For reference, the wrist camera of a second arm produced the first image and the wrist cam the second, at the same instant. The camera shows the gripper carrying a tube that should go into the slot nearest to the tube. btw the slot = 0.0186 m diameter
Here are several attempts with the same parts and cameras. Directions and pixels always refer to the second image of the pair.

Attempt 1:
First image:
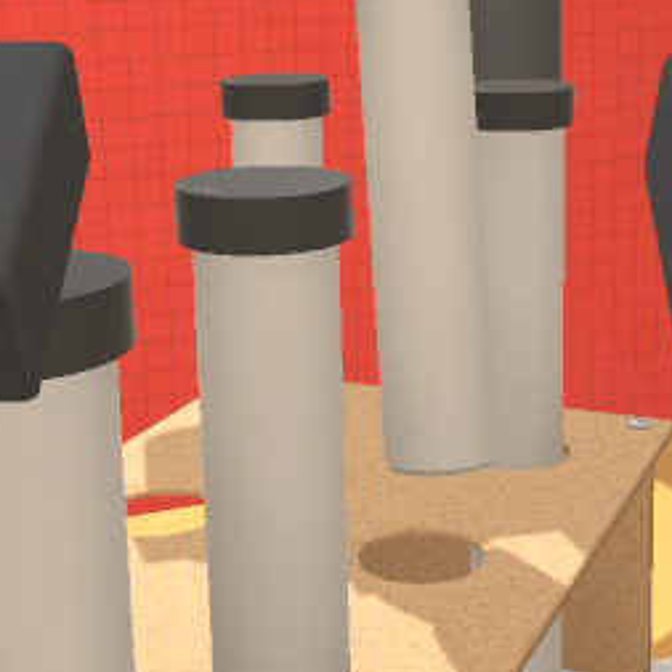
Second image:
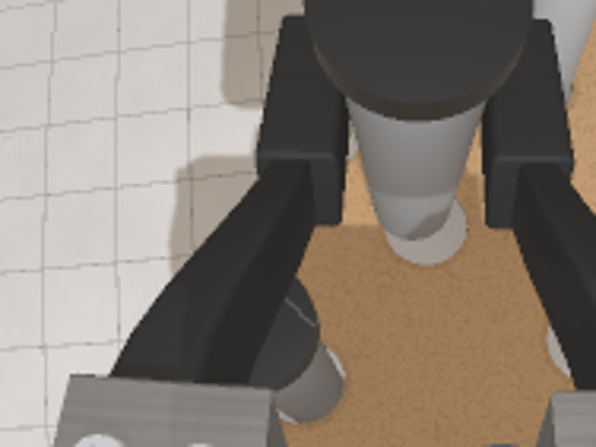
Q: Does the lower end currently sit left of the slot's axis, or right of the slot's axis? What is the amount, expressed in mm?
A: Left, 3.1 mm

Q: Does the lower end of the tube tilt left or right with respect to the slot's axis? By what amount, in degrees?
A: 0°

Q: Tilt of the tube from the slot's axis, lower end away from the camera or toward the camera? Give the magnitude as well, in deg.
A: Away, 10°
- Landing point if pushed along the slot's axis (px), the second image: (412, 221)

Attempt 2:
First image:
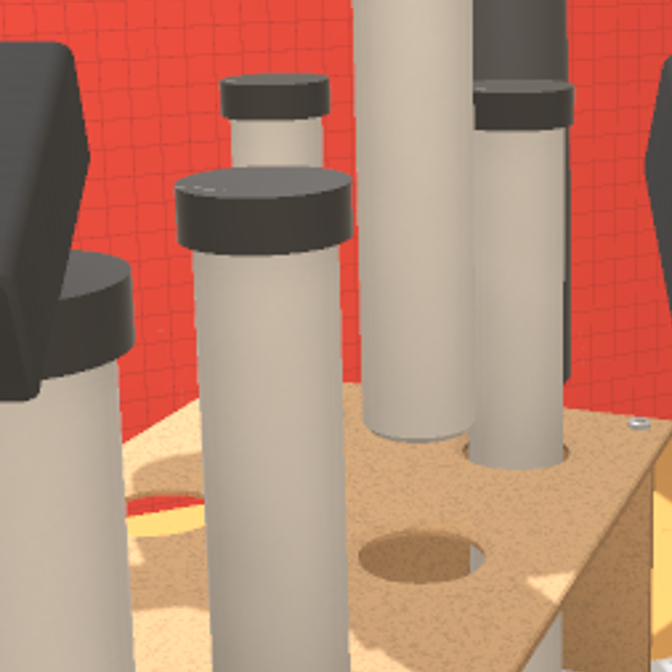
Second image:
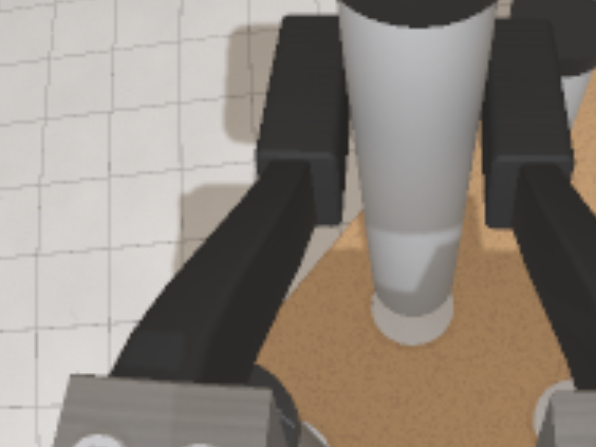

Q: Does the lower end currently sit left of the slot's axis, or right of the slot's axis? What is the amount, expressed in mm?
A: 0.0 mm

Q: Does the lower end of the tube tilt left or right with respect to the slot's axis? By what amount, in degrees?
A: 0°

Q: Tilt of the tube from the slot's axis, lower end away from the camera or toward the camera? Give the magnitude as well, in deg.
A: 0°
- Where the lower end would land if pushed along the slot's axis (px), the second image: (412, 304)

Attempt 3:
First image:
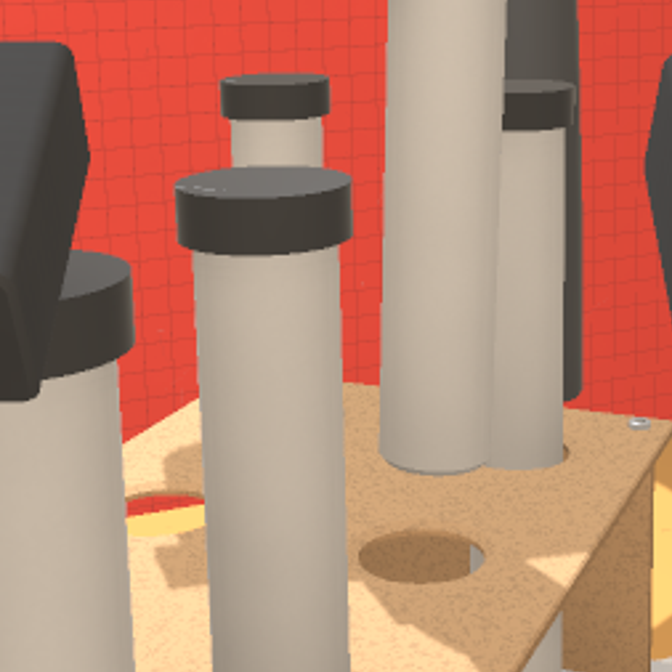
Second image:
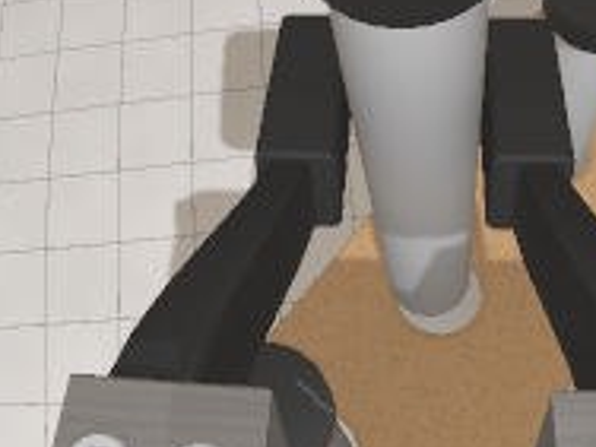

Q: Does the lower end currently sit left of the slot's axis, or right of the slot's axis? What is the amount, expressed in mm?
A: Left, 2.4 mm

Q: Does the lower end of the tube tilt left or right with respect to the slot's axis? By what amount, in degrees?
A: Right, 2°

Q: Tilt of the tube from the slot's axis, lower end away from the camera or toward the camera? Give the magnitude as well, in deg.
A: Away, 1°
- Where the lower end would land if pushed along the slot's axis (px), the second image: (428, 297)

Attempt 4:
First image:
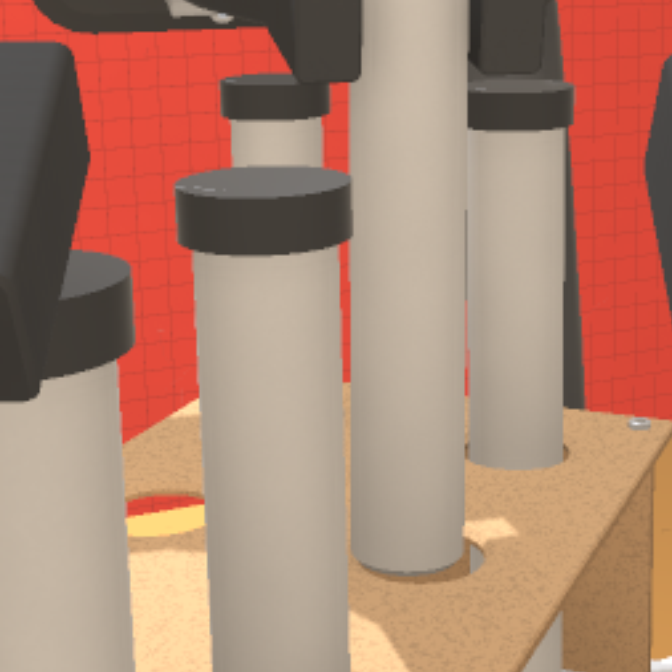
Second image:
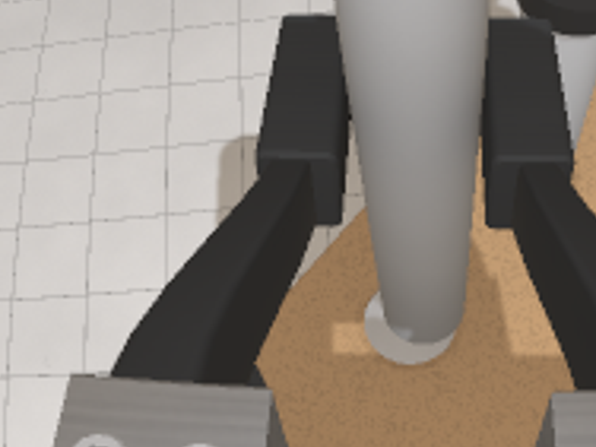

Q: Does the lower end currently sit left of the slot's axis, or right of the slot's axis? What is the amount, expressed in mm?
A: Right, 2.6 mm

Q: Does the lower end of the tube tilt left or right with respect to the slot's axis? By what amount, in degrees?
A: Right, 2°

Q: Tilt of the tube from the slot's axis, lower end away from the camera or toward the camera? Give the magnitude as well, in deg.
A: Away, 2°
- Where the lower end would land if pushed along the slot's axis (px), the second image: (423, 308)
